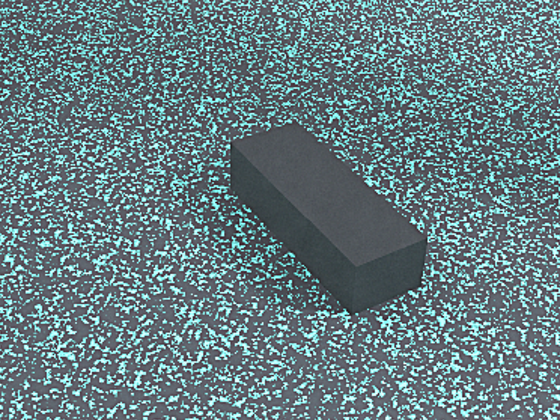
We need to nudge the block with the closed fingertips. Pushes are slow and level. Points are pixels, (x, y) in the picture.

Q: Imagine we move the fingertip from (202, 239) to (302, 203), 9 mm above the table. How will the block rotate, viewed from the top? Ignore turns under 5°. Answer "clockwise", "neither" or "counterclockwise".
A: clockwise
